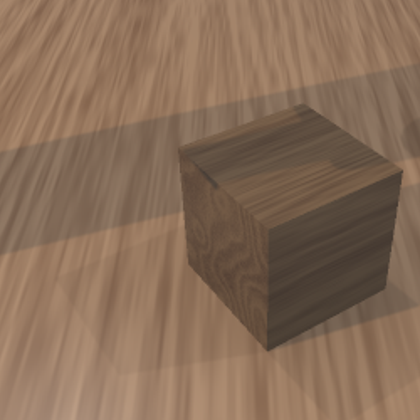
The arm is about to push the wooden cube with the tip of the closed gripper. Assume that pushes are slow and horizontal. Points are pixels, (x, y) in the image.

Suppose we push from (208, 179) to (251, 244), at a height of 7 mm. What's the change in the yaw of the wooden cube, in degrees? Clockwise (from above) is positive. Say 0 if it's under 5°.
-12
